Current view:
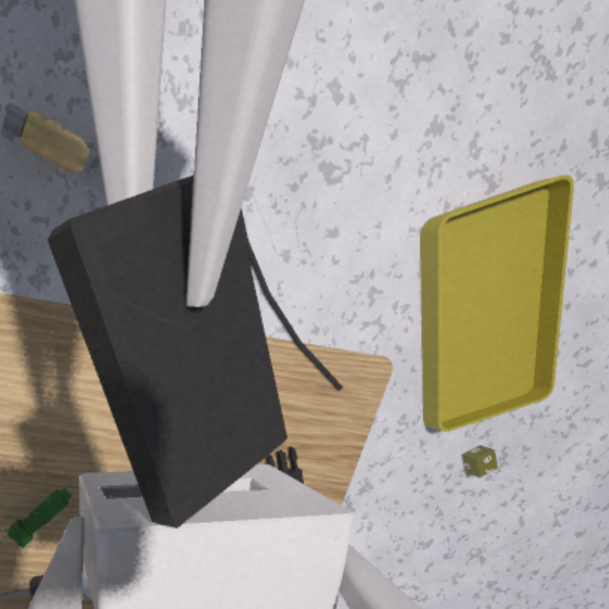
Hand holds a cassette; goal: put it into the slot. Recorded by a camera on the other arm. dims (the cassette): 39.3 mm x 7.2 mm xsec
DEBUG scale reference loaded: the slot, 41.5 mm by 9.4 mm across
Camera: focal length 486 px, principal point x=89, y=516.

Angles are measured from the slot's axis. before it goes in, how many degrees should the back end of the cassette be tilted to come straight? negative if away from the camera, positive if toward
-10°
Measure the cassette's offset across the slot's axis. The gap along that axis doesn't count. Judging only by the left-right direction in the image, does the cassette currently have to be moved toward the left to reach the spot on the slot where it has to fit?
Yes
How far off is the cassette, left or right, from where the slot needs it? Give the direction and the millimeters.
9.8 mm right
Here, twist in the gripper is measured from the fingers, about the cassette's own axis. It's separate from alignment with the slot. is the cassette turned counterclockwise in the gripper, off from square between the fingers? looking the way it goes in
no
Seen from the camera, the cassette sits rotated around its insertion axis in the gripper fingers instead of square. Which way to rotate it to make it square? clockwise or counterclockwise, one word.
counterclockwise
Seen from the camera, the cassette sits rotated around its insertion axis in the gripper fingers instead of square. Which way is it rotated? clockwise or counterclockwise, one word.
clockwise
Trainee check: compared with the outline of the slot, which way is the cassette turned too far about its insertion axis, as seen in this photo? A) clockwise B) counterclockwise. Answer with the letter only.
B
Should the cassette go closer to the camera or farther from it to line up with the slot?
Farther
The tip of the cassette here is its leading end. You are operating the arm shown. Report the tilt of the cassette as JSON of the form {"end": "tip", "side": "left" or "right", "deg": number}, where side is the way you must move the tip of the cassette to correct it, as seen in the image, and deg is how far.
{"end": "tip", "side": "left", "deg": 18}
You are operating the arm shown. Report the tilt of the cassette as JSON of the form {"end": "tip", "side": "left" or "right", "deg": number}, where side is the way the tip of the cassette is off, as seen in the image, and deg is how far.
{"end": "tip", "side": "right", "deg": 18}
